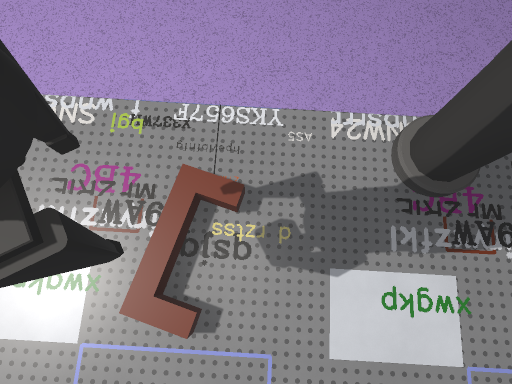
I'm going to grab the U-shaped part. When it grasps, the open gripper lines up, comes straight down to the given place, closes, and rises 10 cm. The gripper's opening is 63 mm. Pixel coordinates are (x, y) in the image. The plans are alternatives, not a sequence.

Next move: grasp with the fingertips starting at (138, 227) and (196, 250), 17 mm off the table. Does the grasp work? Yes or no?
Yes

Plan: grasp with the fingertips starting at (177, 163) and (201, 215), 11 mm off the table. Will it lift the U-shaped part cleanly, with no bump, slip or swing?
Yes

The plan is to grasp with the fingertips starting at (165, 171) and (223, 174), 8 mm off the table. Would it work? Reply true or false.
false

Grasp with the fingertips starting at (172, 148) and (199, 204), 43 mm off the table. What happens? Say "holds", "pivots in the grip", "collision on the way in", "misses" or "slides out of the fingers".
misses

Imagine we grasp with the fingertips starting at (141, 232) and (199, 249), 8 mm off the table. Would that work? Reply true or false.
true

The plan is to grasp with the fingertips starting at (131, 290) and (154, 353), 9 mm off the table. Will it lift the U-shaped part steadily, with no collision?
No
